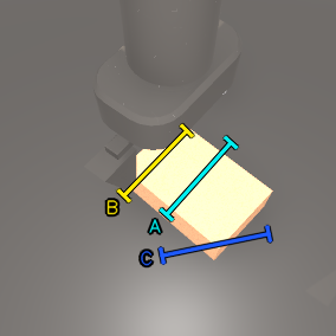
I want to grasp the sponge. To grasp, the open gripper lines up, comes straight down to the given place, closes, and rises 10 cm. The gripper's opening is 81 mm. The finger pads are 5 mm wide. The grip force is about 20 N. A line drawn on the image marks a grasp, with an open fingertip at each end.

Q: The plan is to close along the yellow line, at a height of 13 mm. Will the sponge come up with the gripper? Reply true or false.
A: true
